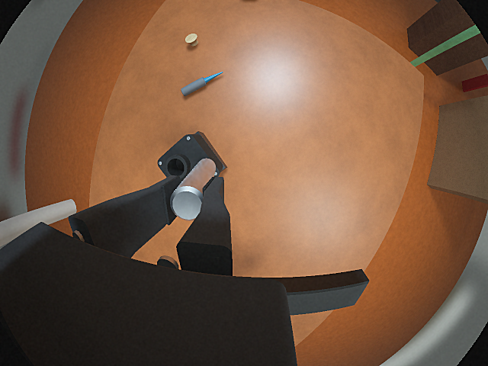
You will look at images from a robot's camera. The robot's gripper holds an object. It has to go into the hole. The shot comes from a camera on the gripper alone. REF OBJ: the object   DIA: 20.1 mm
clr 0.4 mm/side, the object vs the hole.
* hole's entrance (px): [175, 167]
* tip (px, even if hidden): [206, 167]
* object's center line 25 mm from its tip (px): [203, 172]
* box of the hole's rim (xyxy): [167, 158, 184, 176]
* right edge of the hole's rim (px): [184, 167]
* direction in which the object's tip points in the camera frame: [-0.10, -0.28, 0.95]

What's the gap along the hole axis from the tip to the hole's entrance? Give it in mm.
Unclear at this size: about 0 to 17 mm. A closer look would settle it.
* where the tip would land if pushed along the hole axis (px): [207, 166]
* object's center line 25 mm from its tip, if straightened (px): [201, 172]

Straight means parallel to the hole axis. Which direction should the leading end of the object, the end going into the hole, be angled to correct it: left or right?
right

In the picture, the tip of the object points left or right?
left

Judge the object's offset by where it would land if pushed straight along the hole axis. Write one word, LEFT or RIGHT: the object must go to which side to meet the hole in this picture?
LEFT

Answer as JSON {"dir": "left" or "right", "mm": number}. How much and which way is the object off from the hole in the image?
{"dir": "right", "mm": 37}
